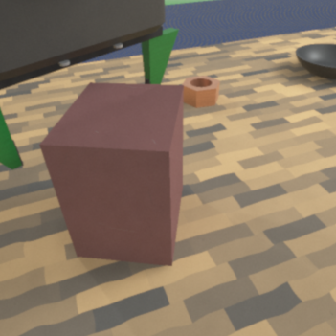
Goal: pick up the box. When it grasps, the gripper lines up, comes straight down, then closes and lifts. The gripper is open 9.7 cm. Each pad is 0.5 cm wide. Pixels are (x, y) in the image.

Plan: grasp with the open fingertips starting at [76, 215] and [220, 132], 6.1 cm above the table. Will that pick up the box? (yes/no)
no
